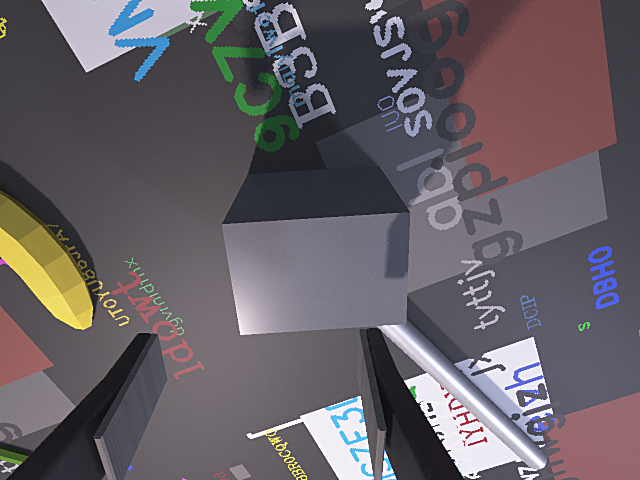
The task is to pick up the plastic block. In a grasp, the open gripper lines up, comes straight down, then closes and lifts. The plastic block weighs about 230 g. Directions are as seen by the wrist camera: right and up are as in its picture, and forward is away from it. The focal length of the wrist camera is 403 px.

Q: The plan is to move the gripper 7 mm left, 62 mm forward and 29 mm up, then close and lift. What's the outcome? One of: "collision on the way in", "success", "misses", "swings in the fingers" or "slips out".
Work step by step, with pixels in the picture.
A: Open fingertips: [196, 263] and [331, 261]
Their height above the table: 30 mm
Way in: a finger hits the plastic block at [342, 287].
Answer: collision on the way in

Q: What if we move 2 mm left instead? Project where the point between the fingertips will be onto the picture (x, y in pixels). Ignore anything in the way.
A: [254, 354]

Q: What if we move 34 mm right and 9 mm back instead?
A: [359, 362]

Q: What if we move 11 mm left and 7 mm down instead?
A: [230, 375]

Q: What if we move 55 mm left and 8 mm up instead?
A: [102, 331]
